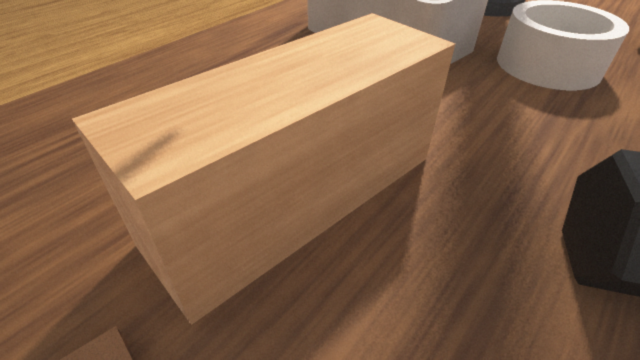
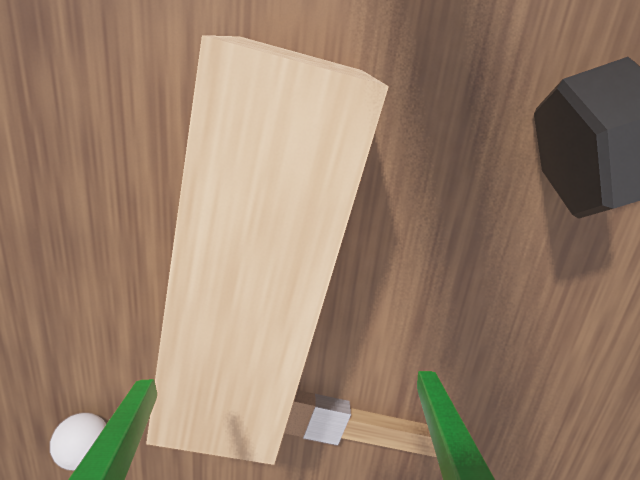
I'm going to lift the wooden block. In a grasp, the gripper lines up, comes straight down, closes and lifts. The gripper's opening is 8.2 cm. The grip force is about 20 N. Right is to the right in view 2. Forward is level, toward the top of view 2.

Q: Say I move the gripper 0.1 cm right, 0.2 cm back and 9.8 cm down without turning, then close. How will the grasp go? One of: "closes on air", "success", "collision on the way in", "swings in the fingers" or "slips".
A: collision on the way in

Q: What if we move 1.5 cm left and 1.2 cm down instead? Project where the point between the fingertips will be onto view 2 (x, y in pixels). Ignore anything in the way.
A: [244, 358]

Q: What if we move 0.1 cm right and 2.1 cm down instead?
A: [292, 342]

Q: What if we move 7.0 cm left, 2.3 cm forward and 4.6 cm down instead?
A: [107, 254]

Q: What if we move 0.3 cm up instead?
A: [286, 390]

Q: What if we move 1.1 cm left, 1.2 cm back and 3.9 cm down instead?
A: [264, 340]

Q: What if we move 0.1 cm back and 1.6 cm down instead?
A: [289, 352]

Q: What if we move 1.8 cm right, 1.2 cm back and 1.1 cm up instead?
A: [347, 437]
